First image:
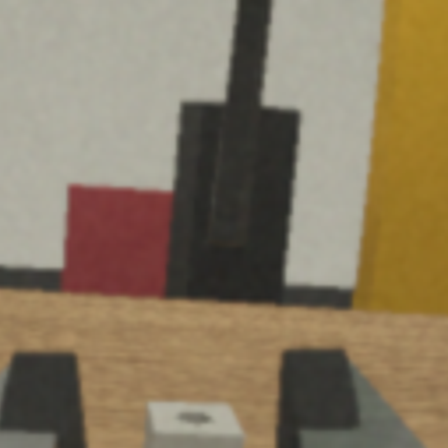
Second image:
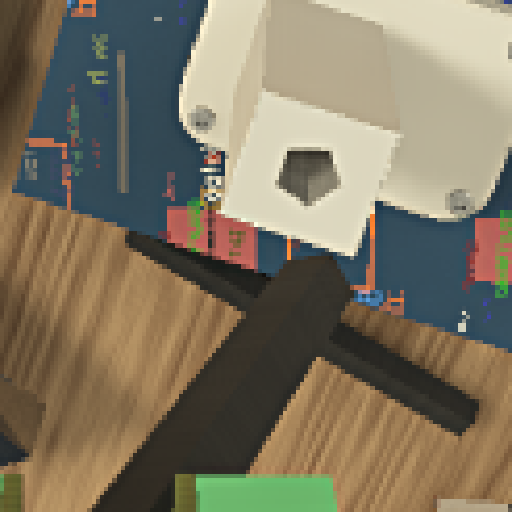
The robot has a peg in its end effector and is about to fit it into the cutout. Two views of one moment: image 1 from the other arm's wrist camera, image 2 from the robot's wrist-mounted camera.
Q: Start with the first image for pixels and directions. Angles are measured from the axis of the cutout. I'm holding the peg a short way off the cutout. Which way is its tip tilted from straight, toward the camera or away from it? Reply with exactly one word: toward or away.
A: toward
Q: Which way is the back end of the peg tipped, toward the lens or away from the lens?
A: Away from the lens
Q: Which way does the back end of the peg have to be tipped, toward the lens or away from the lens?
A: Toward the lens
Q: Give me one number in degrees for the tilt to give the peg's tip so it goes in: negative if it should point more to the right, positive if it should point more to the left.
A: -1.8°
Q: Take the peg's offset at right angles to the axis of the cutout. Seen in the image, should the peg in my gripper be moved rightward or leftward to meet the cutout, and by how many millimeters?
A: Leftward, 3.5 mm
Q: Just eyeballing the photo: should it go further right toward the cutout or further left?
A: It should go further left.
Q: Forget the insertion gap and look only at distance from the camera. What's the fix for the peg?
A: Move it toward the camera.
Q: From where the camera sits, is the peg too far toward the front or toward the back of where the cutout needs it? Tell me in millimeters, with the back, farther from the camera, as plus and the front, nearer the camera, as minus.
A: +1.0 mm
